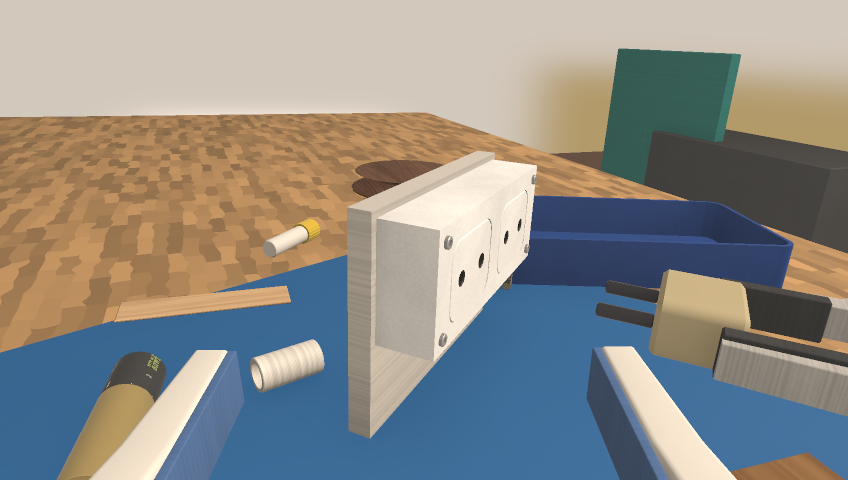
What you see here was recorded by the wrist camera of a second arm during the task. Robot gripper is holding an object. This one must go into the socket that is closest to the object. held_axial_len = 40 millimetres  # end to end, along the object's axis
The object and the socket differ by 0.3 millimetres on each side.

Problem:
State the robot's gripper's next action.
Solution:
It's lined up and straight, so push it straight in.
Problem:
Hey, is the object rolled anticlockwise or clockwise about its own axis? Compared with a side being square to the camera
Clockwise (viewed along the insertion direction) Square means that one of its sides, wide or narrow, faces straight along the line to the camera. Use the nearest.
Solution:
anticlockwise
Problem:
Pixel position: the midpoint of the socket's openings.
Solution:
(471, 269)
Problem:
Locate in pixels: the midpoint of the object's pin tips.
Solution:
(601, 297)
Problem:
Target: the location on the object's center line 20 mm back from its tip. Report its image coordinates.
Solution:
(668, 311)
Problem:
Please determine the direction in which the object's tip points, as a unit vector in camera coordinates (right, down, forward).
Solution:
[-0.90, -0.18, 0.39]
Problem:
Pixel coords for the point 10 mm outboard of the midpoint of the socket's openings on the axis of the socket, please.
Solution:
(498, 274)
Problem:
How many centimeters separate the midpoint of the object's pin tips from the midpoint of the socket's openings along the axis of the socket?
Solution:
4.49 cm
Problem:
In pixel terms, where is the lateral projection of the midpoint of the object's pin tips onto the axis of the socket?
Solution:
(601, 297)
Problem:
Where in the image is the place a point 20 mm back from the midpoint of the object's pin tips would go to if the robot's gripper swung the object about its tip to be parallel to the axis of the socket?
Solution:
(668, 311)
